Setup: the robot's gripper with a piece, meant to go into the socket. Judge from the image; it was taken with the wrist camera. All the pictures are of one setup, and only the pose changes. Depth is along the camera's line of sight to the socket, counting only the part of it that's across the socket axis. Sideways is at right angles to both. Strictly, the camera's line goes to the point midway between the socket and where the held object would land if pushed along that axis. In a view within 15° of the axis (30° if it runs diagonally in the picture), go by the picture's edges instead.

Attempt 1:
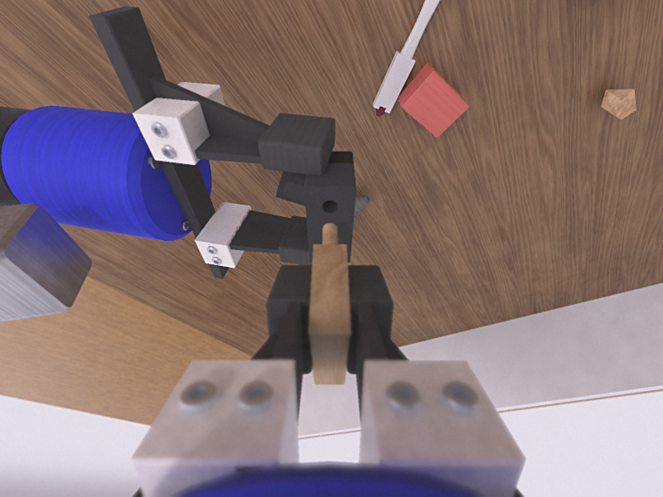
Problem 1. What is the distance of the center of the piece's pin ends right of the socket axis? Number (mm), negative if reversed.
0
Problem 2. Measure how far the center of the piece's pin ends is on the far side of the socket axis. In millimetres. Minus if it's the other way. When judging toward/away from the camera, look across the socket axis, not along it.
0
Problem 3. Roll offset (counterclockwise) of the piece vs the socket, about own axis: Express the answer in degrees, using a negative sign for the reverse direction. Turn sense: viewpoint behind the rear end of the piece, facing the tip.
0

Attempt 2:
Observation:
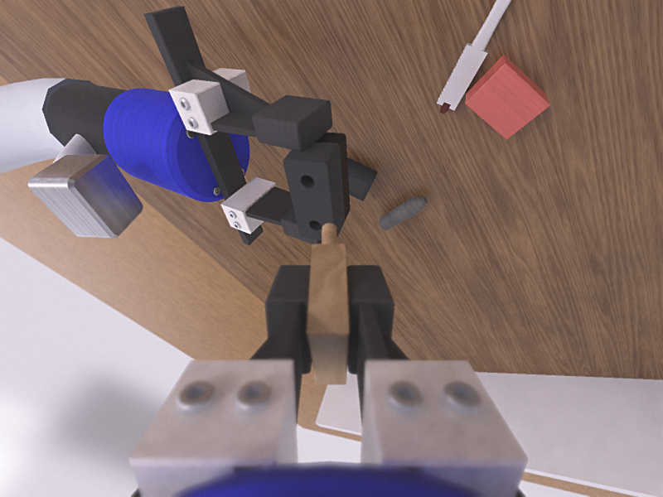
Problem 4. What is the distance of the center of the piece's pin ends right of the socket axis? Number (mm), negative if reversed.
15
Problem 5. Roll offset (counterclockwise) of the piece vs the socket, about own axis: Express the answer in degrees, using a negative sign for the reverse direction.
-4

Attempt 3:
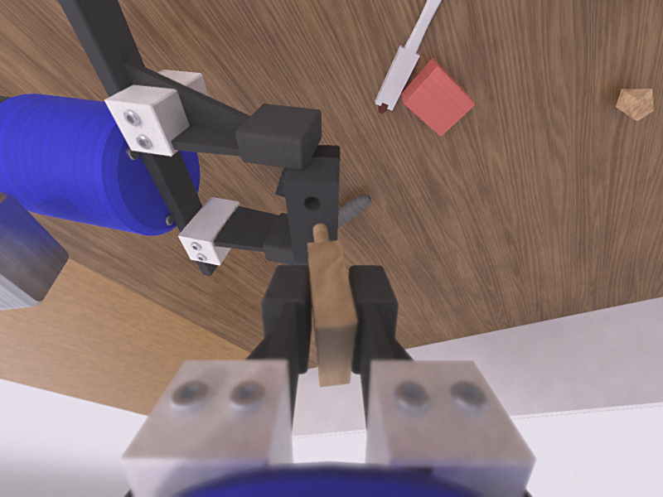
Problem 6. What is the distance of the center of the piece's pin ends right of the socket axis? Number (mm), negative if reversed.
3
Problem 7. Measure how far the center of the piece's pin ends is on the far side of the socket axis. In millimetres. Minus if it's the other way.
6
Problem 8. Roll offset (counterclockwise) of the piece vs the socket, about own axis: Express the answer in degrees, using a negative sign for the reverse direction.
0

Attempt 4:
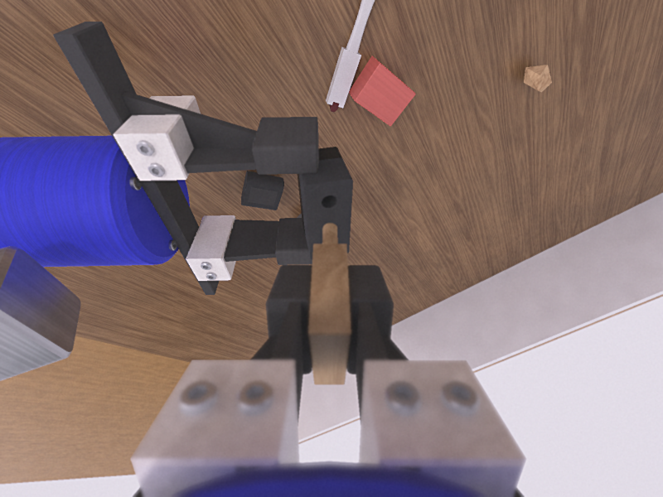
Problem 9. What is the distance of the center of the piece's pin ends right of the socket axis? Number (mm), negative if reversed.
-3
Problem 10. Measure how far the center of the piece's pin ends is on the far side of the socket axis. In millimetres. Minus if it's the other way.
-2
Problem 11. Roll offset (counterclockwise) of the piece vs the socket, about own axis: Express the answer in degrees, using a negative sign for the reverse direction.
-1

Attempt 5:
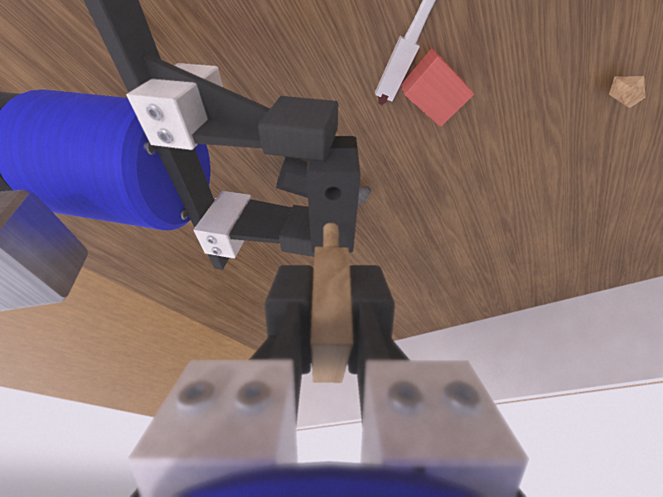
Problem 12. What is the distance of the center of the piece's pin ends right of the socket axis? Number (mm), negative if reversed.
-1
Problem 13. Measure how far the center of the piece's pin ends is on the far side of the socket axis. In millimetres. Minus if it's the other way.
4
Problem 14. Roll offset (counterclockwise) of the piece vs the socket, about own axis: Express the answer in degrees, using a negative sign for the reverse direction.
-2
